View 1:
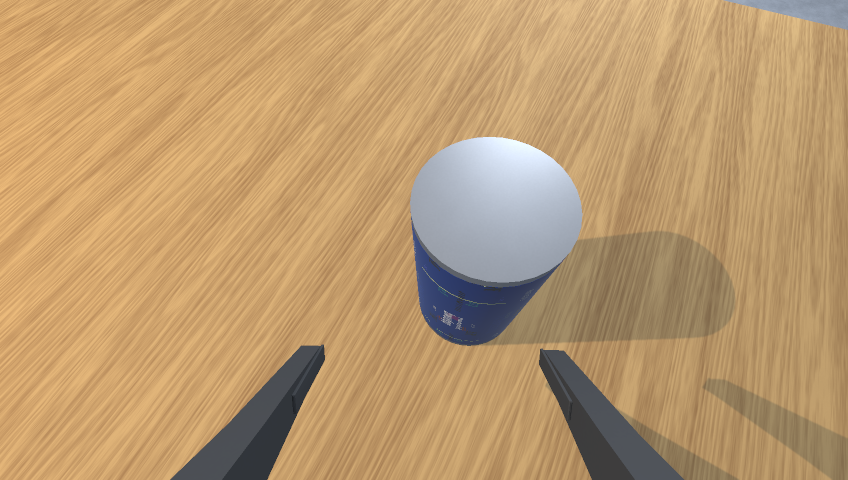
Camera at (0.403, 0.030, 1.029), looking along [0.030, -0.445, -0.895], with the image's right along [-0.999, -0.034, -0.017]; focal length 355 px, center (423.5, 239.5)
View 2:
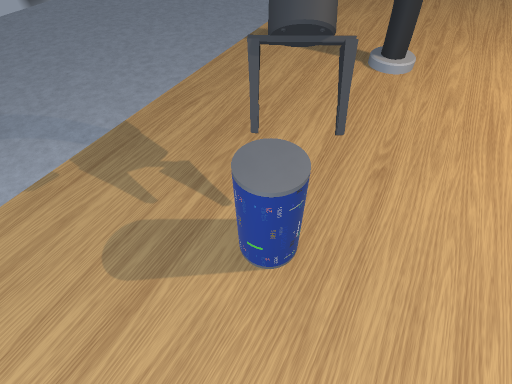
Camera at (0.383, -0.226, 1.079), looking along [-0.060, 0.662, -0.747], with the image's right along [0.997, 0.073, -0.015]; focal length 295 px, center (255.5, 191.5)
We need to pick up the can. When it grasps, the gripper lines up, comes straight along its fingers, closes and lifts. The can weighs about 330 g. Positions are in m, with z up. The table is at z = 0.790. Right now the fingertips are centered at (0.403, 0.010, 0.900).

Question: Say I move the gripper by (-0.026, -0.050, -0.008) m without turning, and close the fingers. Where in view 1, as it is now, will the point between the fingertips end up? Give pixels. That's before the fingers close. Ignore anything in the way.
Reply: (494, 237)

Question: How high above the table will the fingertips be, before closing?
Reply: 0.102 m

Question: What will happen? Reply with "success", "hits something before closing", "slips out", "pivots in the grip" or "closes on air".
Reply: success
